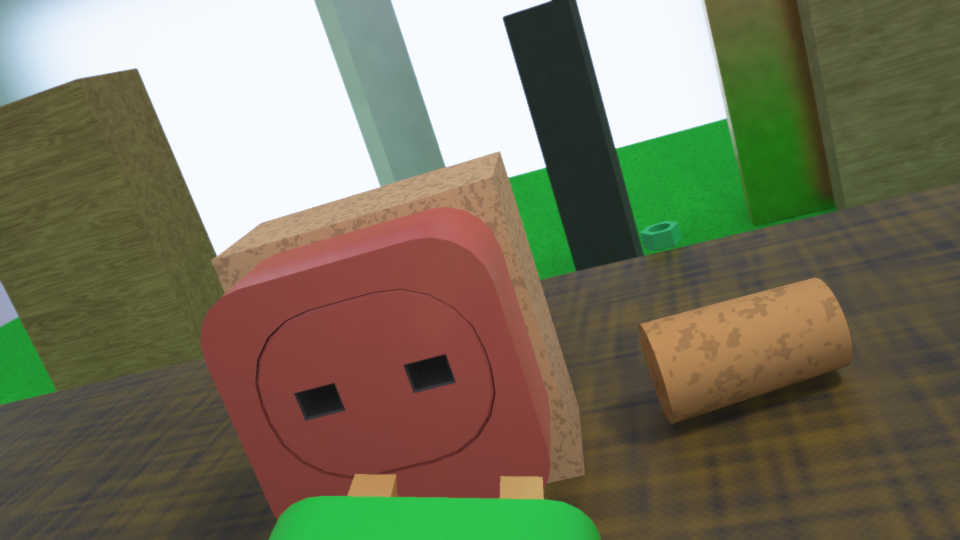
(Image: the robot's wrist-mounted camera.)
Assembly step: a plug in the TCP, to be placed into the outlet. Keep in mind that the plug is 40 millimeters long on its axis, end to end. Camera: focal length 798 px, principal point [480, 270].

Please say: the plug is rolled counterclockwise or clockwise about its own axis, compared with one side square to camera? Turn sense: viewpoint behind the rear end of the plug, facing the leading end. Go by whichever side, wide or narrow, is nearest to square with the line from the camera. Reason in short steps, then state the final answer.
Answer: Across its leading end, its midline runs from [356, 483] to [542, 486]
Square to the camera, that would run from [356, 472] to [541, 498]
So it's rolled about 8° counterclockwise
Answer: Counterclockwise
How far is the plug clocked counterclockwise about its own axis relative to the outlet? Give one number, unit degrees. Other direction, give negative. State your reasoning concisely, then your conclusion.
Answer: Across its leading end, its midline runs from [356, 483] to [542, 486]
Matched to the outlet, that would run from [361, 506] to [538, 462]
So it's rolled about 17° clockwise
Answer: -17
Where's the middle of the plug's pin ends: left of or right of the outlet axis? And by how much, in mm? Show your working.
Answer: Leading end at [448, 485], outlet at [374, 388]
Gap along the axis ≈ 28.2 mm
Pushed straight in, it lands at [466, 398]
Its miss has a component of 90.9 px right
Scale that way ≈ 5.38 px/mm
Offset = 90.9 / 5.38 = 16.9 mm
Answer: Right, 16.9 mm
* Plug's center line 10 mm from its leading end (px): [443, 525]
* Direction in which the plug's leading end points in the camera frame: [0.04, -0.31, 0.95]
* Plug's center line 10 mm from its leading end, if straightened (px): [440, 525]
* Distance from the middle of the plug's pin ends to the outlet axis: 17.3 mm
